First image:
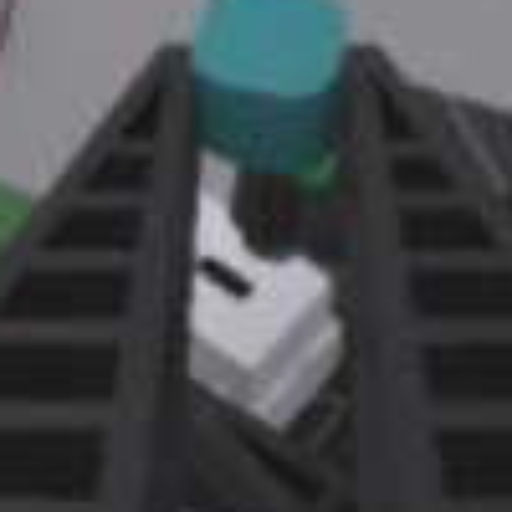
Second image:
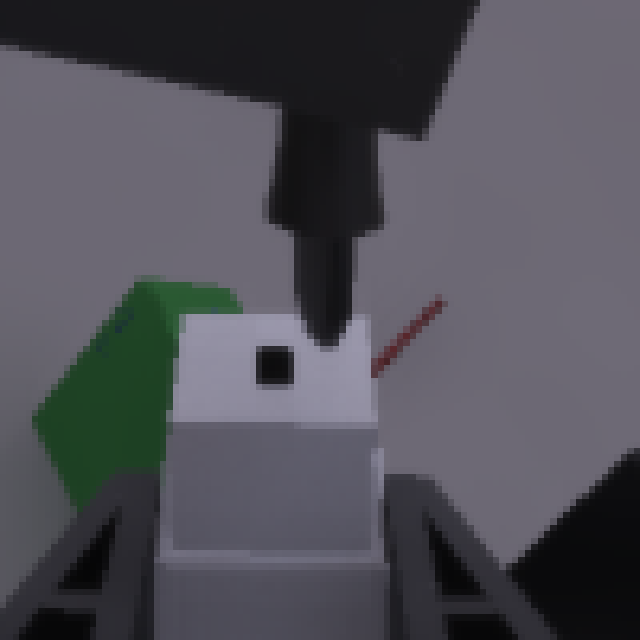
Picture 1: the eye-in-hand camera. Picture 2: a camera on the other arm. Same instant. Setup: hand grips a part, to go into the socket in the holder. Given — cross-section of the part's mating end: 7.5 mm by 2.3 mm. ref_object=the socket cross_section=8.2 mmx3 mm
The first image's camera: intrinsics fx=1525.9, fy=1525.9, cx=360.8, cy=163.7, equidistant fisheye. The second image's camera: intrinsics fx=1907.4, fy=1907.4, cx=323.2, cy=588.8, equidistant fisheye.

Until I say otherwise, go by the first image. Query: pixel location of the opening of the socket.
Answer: (224, 277)
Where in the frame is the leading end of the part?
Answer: (270, 258)
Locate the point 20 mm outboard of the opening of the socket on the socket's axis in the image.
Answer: (220, 191)
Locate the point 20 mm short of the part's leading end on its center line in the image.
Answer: (270, 168)
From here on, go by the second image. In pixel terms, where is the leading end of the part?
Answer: (321, 340)
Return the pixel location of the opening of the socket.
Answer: (274, 365)
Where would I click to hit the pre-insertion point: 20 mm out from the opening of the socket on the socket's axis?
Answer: (278, 143)
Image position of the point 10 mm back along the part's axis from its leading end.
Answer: (324, 226)
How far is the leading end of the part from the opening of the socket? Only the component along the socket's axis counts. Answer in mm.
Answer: 4.5 mm
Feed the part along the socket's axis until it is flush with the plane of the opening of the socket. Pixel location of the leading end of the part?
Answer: (319, 389)
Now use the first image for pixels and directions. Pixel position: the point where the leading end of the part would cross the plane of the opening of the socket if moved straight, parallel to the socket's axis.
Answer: (270, 276)
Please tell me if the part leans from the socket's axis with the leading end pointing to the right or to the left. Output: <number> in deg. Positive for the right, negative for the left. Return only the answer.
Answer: 0
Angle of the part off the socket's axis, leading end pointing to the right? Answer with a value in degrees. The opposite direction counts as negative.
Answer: 0
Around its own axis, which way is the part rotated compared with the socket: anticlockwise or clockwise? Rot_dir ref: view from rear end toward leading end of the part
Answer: Anticlockwise
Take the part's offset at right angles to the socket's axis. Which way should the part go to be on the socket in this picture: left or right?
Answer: left
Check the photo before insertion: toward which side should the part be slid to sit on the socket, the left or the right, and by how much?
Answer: The left, 5.9 mm
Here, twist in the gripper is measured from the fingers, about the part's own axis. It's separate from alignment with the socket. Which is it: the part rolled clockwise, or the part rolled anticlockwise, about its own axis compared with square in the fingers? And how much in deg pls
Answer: 14 degrees clockwise
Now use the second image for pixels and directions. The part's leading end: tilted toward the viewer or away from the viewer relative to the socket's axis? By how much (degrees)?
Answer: 0 degrees
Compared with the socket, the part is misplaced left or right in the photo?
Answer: Right
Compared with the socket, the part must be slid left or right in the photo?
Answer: Left
